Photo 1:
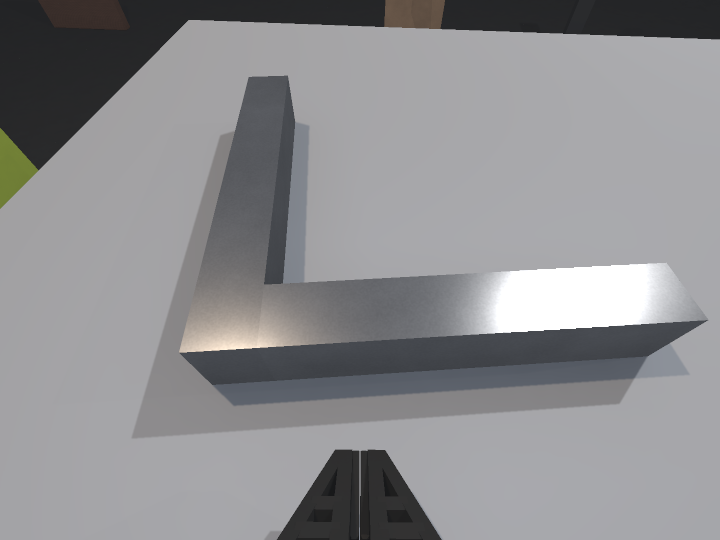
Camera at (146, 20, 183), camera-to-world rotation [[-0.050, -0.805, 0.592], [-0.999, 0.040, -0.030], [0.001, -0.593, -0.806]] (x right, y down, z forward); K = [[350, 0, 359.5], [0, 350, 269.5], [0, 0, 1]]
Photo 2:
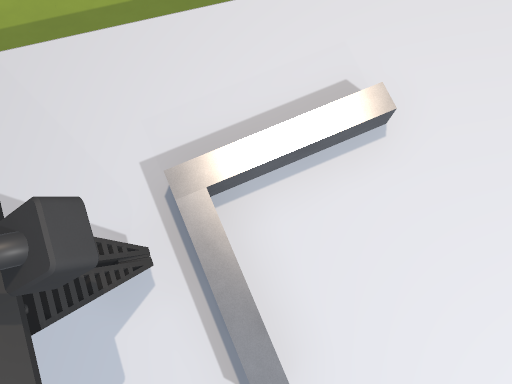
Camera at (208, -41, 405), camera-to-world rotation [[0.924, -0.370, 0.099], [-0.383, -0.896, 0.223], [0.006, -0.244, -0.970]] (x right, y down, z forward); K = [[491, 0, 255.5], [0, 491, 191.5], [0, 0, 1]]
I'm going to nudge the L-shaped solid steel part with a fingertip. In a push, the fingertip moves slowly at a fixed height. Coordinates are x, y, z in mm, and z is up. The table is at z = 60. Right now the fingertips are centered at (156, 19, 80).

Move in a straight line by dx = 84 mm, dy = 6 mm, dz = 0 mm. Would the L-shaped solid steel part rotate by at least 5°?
No.
